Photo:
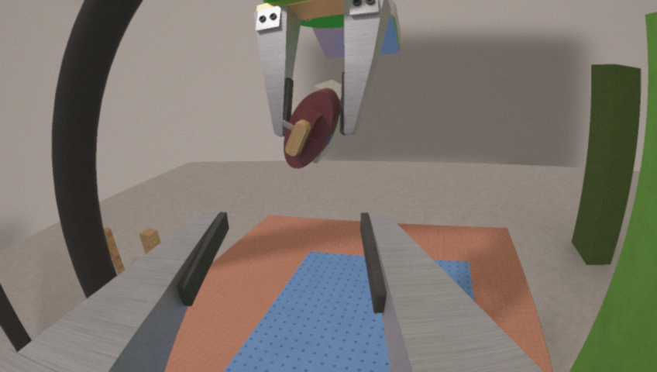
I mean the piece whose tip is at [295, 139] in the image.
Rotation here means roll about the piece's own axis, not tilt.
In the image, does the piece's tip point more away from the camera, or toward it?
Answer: toward
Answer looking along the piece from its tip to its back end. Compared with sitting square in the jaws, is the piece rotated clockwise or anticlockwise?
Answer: clockwise
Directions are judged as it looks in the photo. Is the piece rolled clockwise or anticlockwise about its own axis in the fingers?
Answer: clockwise
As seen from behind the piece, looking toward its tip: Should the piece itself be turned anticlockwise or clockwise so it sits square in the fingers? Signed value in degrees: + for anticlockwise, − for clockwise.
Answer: -31
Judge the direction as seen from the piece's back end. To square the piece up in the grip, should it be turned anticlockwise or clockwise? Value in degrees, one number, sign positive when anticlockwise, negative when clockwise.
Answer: -31
